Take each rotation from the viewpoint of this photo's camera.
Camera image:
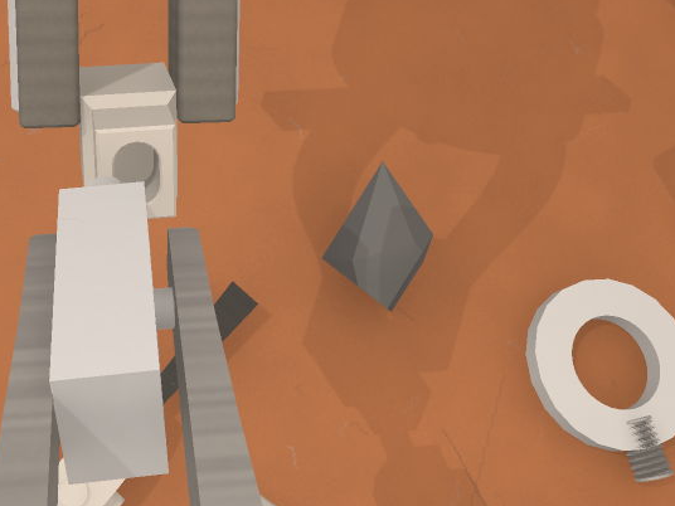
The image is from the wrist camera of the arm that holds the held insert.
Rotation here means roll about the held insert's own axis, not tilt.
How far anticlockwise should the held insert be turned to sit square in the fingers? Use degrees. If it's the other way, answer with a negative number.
-3.6
